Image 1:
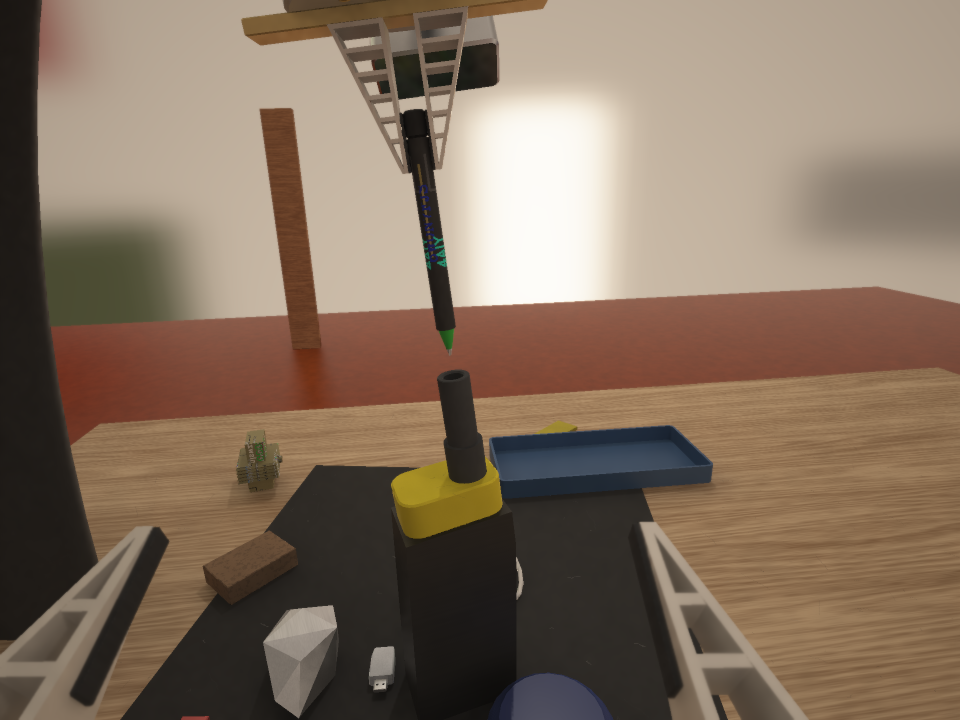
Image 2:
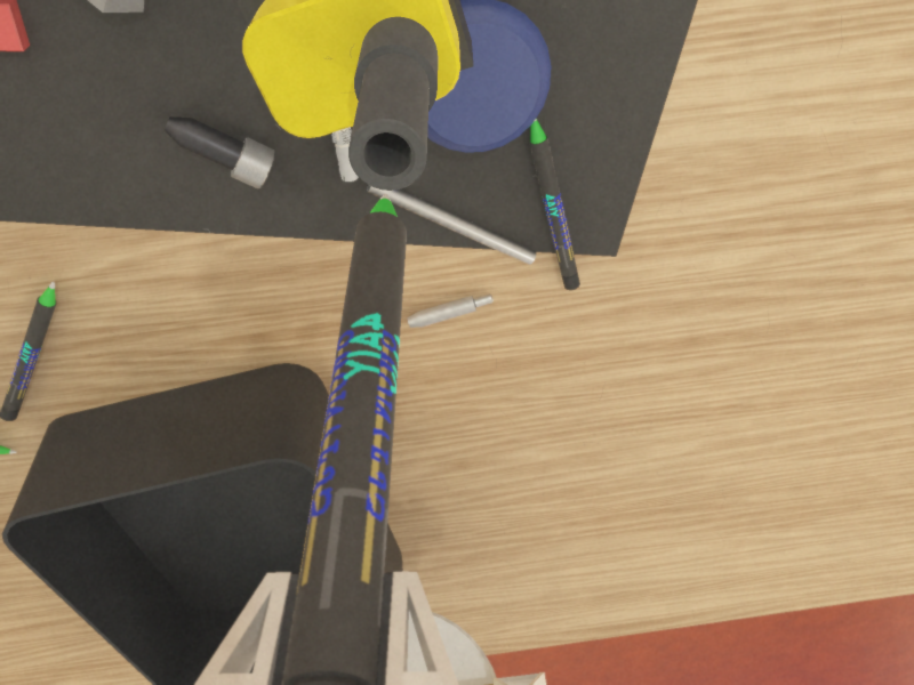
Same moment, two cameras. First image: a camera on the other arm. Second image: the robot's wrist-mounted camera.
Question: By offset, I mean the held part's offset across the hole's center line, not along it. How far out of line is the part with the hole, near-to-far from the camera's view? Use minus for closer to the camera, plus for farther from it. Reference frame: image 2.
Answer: +2 mm

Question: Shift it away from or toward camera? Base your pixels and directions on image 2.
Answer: Toward
